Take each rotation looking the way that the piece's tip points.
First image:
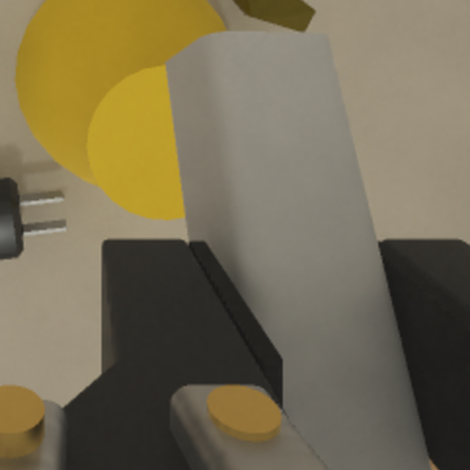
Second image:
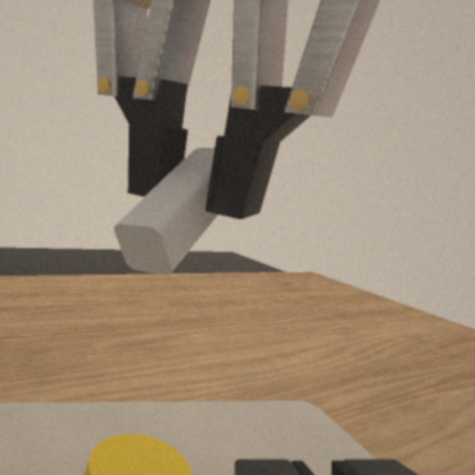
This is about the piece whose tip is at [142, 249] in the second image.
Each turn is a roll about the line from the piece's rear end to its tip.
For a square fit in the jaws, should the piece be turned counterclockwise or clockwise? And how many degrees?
counterclockwise, 9°
